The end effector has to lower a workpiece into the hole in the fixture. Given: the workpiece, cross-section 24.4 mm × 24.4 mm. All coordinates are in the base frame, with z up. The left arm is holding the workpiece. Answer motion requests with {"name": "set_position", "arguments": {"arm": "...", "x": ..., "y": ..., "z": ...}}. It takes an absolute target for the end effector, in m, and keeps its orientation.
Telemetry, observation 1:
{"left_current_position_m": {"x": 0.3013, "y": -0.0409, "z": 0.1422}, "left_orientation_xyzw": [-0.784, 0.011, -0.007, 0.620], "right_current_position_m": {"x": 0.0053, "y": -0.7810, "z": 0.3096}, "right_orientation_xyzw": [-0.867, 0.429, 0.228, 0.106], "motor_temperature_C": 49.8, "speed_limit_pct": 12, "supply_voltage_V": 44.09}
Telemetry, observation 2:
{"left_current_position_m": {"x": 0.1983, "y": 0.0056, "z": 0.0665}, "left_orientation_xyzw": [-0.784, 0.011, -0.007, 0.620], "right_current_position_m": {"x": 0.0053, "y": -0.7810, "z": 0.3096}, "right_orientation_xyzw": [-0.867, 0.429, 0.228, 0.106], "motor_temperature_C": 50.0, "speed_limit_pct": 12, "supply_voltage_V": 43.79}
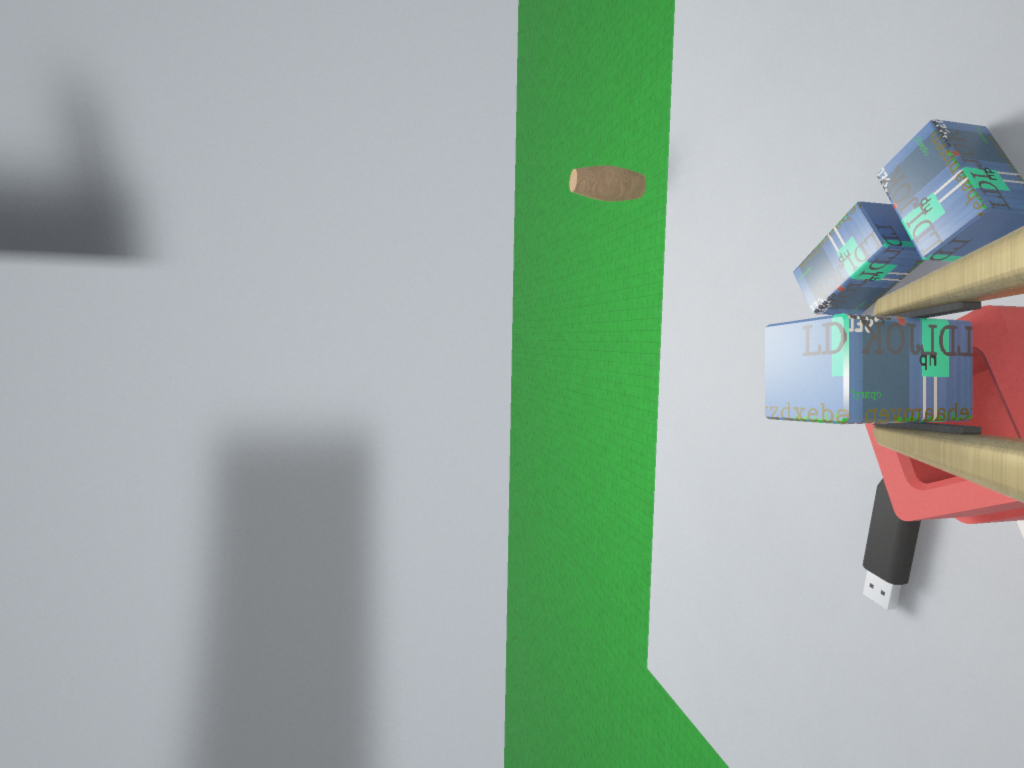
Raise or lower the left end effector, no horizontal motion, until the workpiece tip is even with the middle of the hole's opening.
{"name": "set_position", "arguments": {"arm": "left", "x": 0.1983, "y": 0.0056, "z": 0.0654}}
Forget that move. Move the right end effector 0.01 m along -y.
{"name": "set_position", "arguments": {"arm": "right", "x": 0.0053, "y": -0.7910, "z": 0.3096}}
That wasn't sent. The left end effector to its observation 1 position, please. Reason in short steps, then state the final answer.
Now at {"x": 0.1983, "y": 0.0056, "z": 0.0665}
Move by {"x": 0.1030, "y": -0.0465, "z": 0.0757}
x: 0.1983 + 0.1030 = 0.3013
y: 0.0056 - 0.0465 = -0.0409
z: 0.0665 + 0.0757 = 0.1422
So: {"name": "set_position", "arguments": {"arm": "left", "x": 0.3013, "y": -0.0409, "z": 0.1422}}
